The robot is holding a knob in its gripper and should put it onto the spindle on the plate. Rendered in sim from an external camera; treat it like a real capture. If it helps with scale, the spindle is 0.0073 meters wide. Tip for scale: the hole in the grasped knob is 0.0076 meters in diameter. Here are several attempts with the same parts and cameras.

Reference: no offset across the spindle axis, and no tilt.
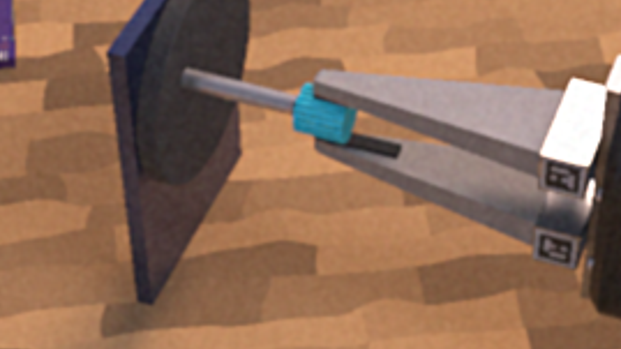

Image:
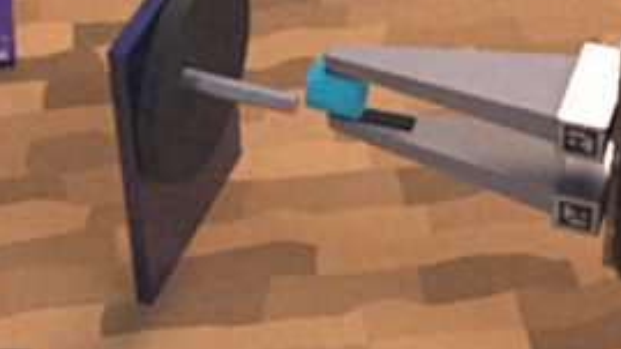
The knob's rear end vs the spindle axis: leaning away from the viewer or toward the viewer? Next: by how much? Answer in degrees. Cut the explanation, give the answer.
0°

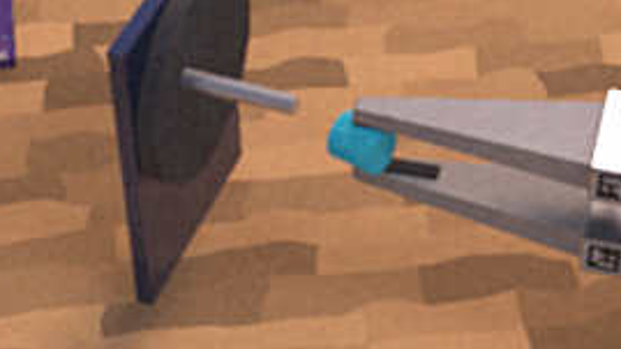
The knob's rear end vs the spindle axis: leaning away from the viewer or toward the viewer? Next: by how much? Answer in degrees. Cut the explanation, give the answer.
14° toward

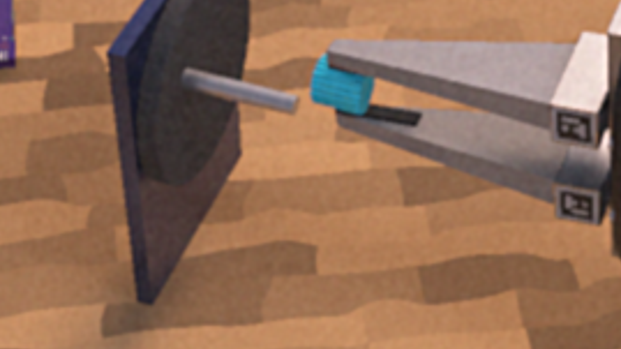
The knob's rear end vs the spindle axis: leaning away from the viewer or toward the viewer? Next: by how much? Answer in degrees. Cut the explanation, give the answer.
0°

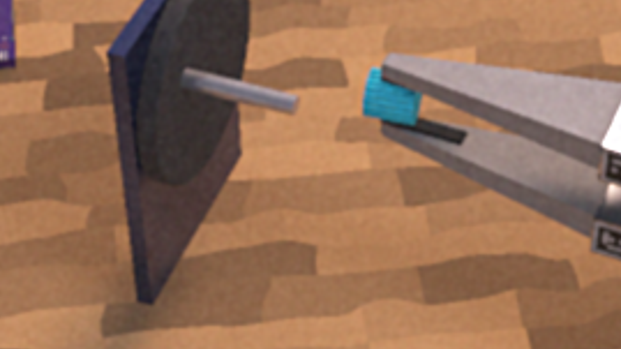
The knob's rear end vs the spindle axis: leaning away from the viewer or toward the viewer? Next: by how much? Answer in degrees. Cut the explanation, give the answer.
4° away

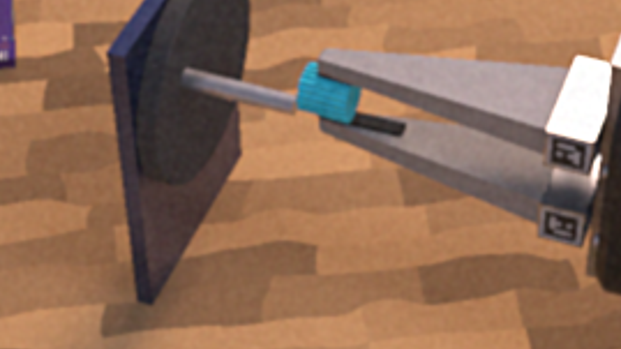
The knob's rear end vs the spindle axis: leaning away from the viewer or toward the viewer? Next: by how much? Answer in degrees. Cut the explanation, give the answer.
1° toward

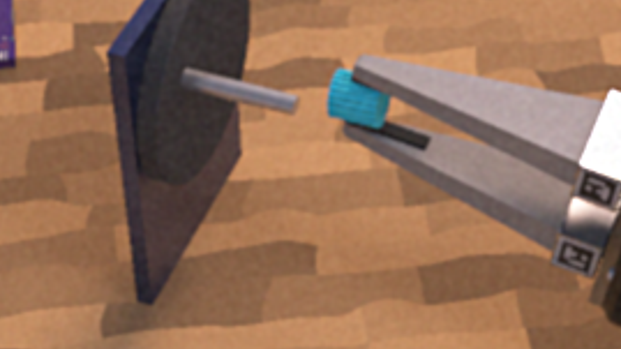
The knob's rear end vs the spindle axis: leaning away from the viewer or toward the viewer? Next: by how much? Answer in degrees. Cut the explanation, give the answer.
2° toward

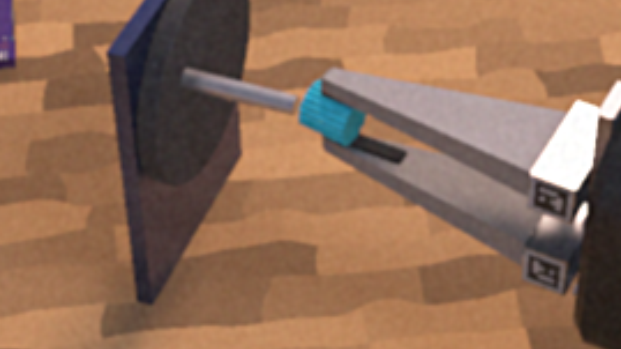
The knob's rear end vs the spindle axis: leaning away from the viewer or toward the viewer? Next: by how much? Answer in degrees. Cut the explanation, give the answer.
6° toward
